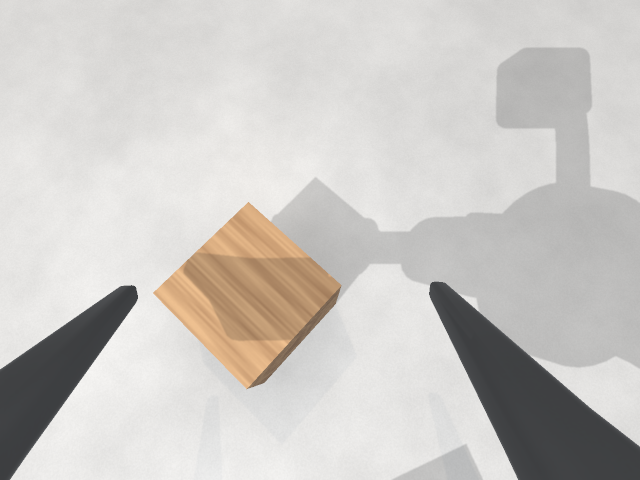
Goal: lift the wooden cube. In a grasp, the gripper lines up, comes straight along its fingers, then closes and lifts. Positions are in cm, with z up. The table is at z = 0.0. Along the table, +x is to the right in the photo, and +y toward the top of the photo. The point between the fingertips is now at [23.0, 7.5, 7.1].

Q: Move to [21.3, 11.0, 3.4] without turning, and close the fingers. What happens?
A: It slips out of the fingers as they lift.

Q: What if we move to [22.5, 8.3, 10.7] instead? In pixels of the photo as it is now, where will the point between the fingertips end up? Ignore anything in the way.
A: [249, 232]

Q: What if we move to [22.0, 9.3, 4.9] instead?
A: [262, 253]

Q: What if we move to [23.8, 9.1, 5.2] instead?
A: [308, 256]

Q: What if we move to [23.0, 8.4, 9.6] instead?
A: [277, 240]
